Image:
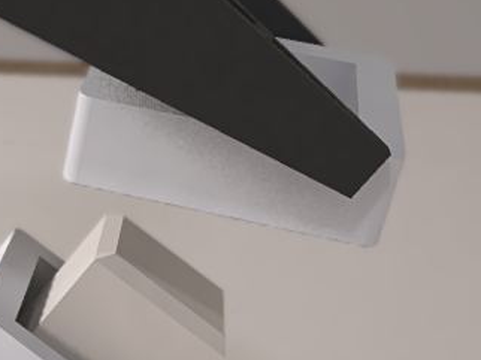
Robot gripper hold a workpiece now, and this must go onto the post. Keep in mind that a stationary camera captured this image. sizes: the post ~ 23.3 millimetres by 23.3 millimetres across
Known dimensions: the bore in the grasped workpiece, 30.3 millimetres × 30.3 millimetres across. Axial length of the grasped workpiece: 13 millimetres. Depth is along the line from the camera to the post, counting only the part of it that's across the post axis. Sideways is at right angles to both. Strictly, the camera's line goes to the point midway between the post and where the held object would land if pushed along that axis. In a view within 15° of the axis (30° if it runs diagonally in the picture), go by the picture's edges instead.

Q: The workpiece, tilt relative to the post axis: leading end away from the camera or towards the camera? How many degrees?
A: 13° away
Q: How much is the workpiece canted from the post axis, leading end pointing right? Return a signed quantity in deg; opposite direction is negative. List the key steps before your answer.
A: Leading end at [225, 158]
10 mm back along its center line: [241, 93]
If it were straight, that would be at [271, 103]
The difference has a component of 29.6 px left
At about 7.19 px/mm, that's 29.6 / 7.19 = 4.1 mm
Its back end leans asin(4.1 / 10) = 24° that way, so its leading end points right
So: +24
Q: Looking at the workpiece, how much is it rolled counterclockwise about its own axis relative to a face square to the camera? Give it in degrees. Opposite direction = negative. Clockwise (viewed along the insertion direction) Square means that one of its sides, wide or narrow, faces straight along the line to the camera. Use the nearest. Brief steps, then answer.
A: Across its leading end, its midline runs from [82, 128] to [373, 189]
Square to the camera, that would run from [83, 127] to [373, 190]
So it's rolled about 2° counterclockwise
So: +2
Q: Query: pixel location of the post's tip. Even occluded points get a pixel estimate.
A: [171, 272]
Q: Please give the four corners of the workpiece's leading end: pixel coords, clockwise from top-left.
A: [102, 83], [369, 137], [378, 251], [60, 182]
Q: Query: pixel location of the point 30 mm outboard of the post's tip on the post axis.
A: [309, 115]
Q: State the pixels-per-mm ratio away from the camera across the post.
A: 1.8
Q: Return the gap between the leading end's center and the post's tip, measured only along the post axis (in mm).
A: 18.2
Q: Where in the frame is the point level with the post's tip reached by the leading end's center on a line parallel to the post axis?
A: [144, 251]
